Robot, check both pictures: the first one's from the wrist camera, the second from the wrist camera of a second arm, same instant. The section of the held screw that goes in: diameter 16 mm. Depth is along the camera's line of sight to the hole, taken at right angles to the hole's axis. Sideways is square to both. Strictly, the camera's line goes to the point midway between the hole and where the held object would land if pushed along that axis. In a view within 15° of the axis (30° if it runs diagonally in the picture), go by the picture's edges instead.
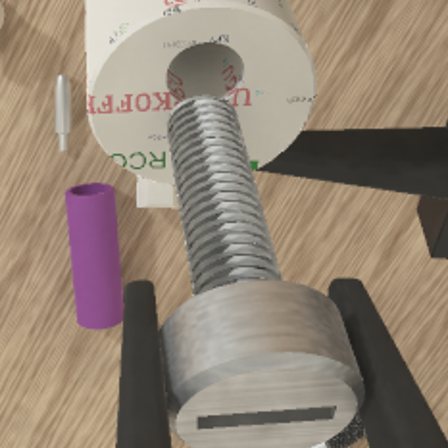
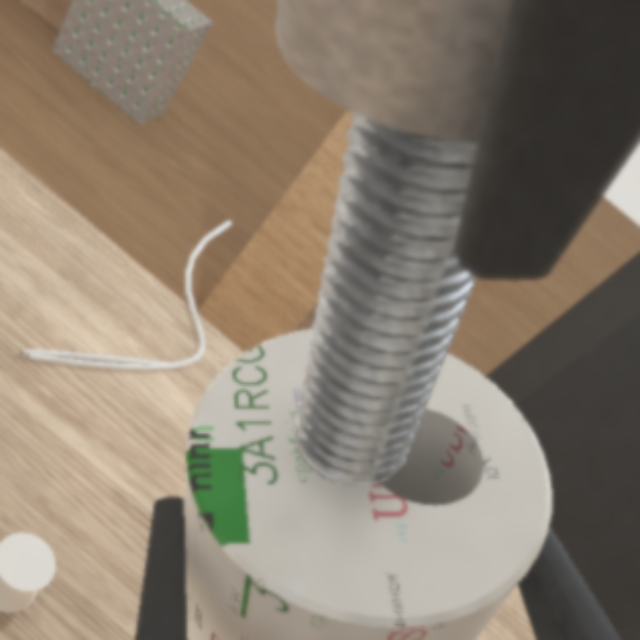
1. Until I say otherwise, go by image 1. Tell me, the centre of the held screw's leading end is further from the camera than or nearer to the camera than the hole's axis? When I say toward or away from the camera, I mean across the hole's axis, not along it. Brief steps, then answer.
Image 1: tip at (201, 121), hole at (205, 76)
Image 2: tip at (350, 440), hole at (422, 453)
Let g be the gap along the axis, d the offset away from image 1's camera, and s the offset to the right in image 1
s ≈ -2.9 mm
In image 1 it looks 9.4 mm out along the axis: 0.59 g + 0.81 d + 0.01 s = 9.4
In image 2 it looks -2.0 mm out along the axis: 0.63 g - 0.51 d - 0.59 s = -2.0
Solving: g = 2.2 mm, d = 10.0 mm
Answer: Further

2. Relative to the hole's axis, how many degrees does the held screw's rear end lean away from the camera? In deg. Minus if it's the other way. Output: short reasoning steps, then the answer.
Tip at (201, 121)
50 mm back along its center line: (240, 304)
If it were straight, that would be at (237, 303)
The difference has a component of 2.4 px further from the camera
At about 3.53 px/mm, that's 2.4 / 3.53 = 0.7 mm
Its rear end leans asin(0.7 / 50) = 1° that way, so its tip points nearer to the camera
Answer: 1

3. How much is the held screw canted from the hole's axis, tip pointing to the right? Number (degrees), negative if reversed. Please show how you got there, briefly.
Tip at (201, 121)
50 mm back along its center line: (240, 304)
If it were straight, that would be at (237, 303)
The difference has a component of 3.3 px to the right
At about 5.91 px/mm, that's 3.3 / 5.91 = 0.6 mm
Its rear end leans asin(0.6 / 50) = 1° that way, so its tip points to the left
Answer: -1
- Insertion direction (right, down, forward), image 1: [-0.02, -0.68, 0.73]
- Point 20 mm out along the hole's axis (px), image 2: (462, 357)
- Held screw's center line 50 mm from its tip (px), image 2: (442, 111)
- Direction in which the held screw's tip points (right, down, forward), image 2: [0.01, 0.62, 0.78]
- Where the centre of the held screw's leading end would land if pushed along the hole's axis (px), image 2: (347, 450)
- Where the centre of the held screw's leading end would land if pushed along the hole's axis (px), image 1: (199, 114)

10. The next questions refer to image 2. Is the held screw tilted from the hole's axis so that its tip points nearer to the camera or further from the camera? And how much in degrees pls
Further, 1°
